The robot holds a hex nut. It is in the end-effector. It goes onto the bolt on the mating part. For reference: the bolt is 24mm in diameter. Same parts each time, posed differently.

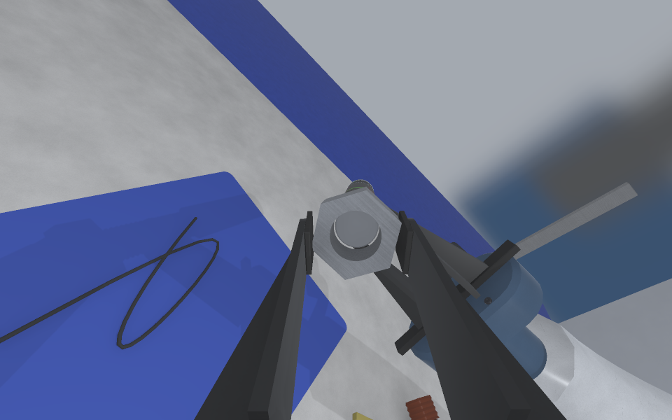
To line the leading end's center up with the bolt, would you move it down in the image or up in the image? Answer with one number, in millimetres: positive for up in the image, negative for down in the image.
0.1

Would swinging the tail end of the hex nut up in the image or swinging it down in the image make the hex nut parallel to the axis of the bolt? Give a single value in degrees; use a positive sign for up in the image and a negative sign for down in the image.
0
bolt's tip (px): (356,226)
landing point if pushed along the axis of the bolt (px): (356,227)
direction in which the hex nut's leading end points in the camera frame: [0.09, -0.16, 0.98]

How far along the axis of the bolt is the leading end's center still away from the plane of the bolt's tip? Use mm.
Can't tell exactly from nearly end-on: probably 0 to 11 mm. A look from the side would settle it.

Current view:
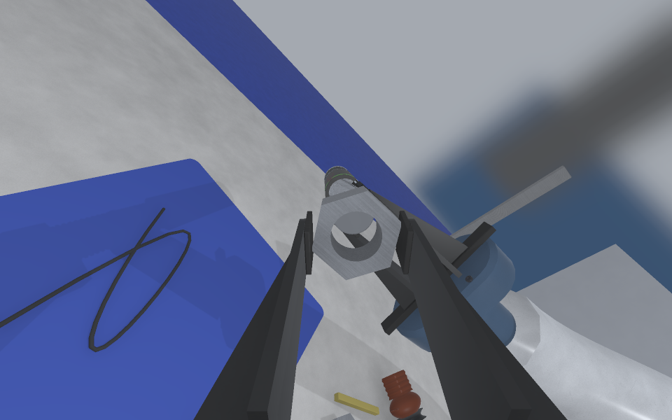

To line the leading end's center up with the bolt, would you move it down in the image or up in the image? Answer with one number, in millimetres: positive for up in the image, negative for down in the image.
6.0

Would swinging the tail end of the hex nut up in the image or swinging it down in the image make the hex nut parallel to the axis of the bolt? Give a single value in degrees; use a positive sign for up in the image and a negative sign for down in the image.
0
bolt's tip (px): (353,214)
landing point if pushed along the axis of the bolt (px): (353,224)
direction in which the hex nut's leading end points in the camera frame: [-0.01, -0.19, 0.98]

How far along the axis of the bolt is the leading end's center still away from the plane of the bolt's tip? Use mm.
Can't tell exactly from nearly end-on: probably 0 to 14 mm. A look from the side would settle it.

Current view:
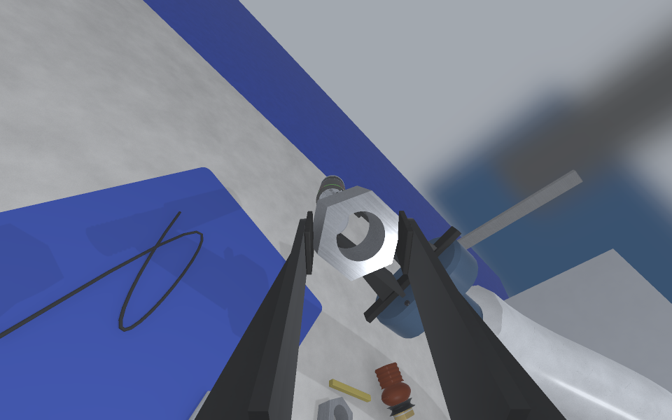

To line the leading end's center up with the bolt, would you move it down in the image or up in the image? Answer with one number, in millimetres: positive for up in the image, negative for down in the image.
-5.9

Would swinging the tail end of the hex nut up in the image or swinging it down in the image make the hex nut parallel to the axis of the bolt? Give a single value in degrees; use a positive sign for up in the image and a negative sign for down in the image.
0
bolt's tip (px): (331,219)
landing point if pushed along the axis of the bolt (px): (345,210)
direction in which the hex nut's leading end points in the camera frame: [-0.27, -0.19, 0.94]

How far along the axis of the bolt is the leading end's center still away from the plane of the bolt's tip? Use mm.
Can't tell exactly from nearly end-on: probably 35 to 57 mm. A look from the side would settle it.

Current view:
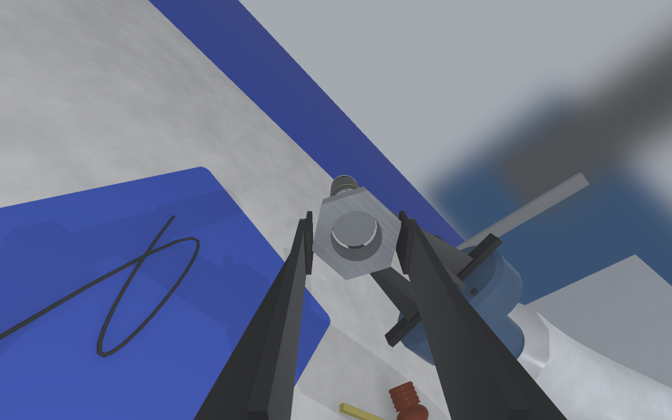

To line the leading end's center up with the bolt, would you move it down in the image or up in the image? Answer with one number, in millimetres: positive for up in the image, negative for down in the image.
-0.1

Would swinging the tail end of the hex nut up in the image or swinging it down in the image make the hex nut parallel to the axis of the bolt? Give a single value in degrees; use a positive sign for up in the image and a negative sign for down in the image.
-1
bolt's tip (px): (353,226)
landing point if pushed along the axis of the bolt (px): (353,226)
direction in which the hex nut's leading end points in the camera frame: [0.00, -0.17, 0.99]

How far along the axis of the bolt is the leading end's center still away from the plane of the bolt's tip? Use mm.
Can't tell exactly from nearly end-on: probably 0 to 13 mm. A look from the side would settle it.

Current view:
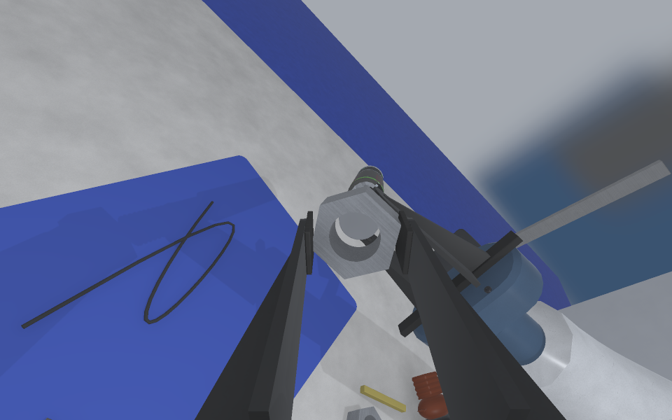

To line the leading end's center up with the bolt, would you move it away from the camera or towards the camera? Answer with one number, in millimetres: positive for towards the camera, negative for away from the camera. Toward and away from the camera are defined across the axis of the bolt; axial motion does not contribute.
0.0

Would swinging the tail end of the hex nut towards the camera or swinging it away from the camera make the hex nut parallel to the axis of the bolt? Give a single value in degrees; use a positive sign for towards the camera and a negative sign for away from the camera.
0
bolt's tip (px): (359,220)
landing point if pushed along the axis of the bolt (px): (359,220)
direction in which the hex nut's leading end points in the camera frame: [0.14, -0.23, 0.96]
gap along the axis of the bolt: 9.6 mm

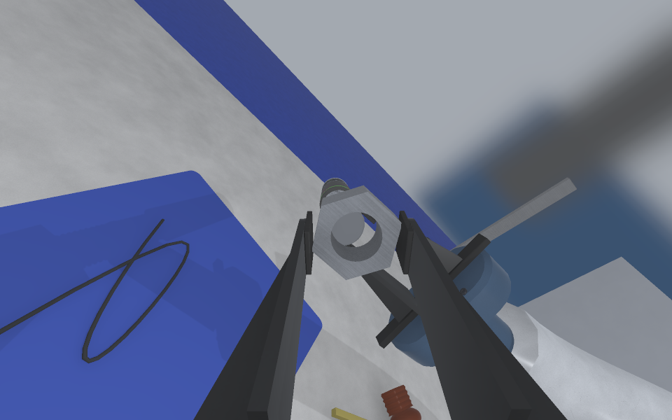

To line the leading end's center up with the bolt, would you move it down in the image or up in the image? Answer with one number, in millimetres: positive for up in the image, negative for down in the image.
-0.5

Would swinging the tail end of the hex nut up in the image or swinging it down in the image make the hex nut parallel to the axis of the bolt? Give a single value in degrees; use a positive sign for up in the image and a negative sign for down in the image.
3
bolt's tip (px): (343,225)
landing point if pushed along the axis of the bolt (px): (353,224)
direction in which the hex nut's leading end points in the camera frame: [-0.01, -0.22, 0.98]

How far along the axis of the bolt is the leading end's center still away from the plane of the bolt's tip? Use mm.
Can't tell exactly from nearly end-on: probably 0 to 14 mm. A look from the side would settle it.

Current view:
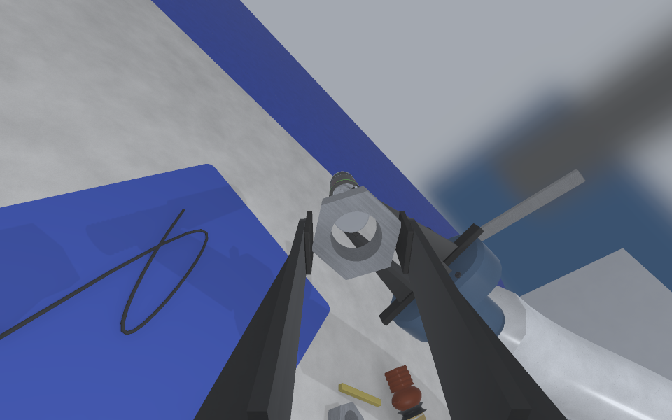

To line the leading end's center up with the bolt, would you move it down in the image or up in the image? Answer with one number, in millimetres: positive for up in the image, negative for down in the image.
0.0

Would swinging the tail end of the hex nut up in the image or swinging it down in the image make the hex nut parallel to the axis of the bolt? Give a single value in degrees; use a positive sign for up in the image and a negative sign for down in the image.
0
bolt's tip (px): (350,215)
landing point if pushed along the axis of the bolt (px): (350,215)
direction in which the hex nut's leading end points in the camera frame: [-0.01, -0.19, 0.98]

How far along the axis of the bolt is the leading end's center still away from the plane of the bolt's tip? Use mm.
Can't tell exactly from nearly end-on: probably 20 to 41 mm. A look from the side would settle it.
